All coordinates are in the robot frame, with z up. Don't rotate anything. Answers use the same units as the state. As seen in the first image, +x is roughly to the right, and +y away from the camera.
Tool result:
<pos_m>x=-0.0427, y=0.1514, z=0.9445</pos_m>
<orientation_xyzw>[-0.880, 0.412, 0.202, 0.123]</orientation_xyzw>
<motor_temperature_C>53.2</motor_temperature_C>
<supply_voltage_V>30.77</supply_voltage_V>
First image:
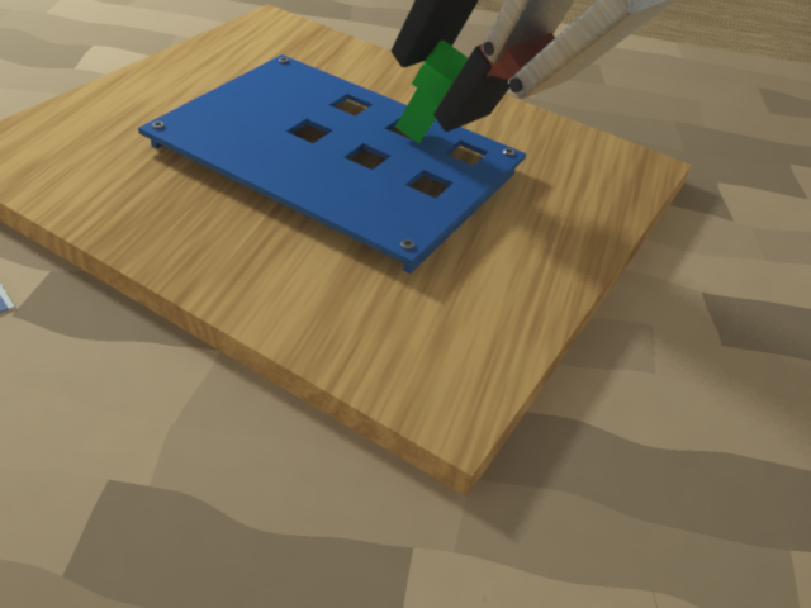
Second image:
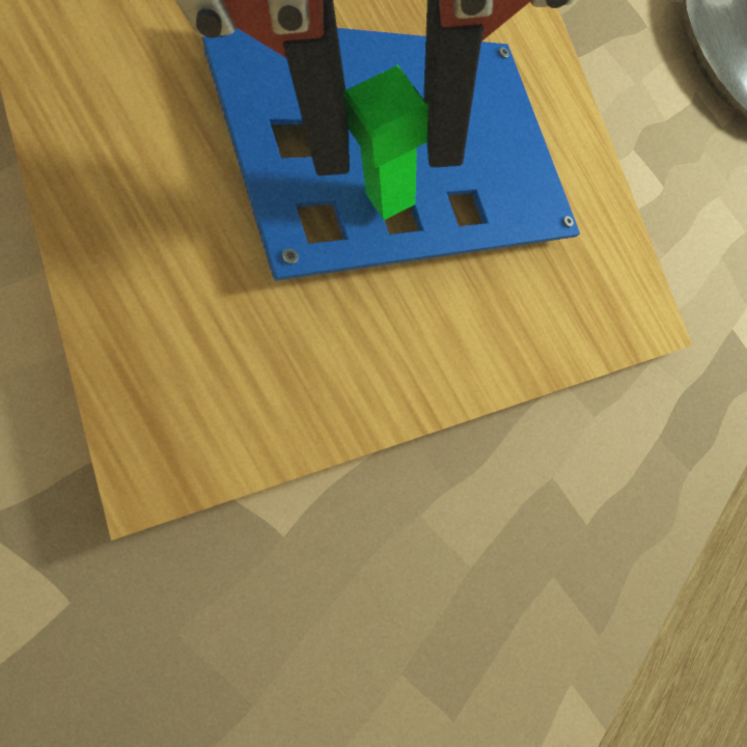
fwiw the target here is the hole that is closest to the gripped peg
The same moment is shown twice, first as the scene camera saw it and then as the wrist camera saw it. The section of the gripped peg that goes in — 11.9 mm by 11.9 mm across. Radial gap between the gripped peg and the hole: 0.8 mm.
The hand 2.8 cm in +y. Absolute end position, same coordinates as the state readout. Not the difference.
x=-0.0427, y=0.1794, z=0.9445
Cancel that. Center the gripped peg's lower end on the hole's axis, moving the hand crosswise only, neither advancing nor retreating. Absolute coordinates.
x=-0.0447, y=0.1566, z=0.9445
